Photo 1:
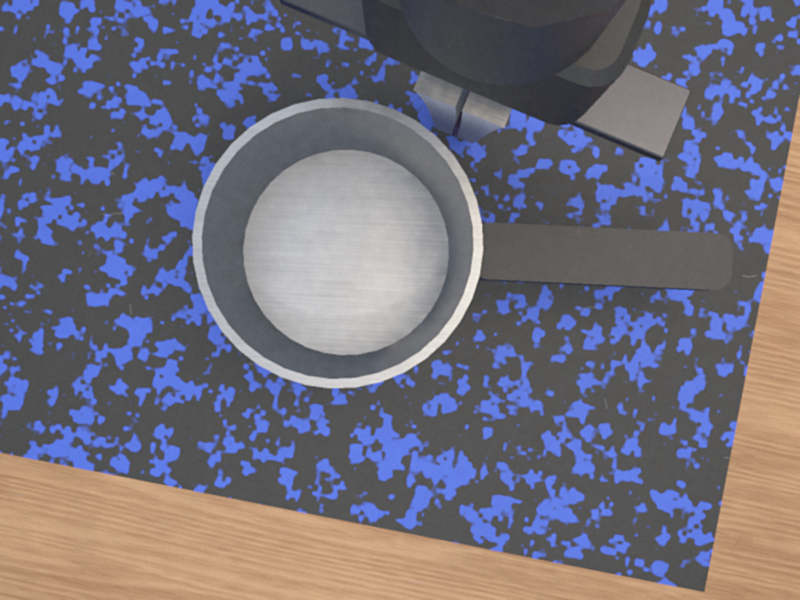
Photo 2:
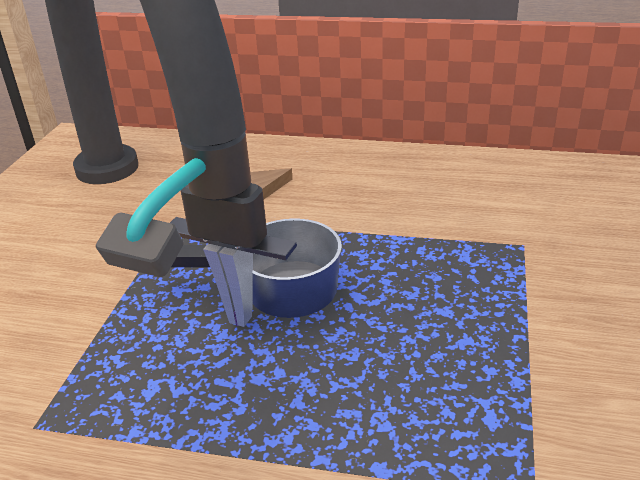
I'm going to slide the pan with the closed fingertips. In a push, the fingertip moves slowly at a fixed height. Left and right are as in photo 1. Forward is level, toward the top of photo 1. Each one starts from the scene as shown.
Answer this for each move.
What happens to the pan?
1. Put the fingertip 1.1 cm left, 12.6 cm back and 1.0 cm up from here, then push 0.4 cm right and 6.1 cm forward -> It slides, and turns counterclockwise by about 35° (seen from above).
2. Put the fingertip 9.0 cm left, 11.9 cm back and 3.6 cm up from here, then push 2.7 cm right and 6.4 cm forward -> It slides, and turns clockwise by about 15° (seen from above).
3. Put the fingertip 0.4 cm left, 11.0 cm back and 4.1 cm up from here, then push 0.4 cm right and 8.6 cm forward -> It slides, and turns counterclockwise by about 40° (seen from above).
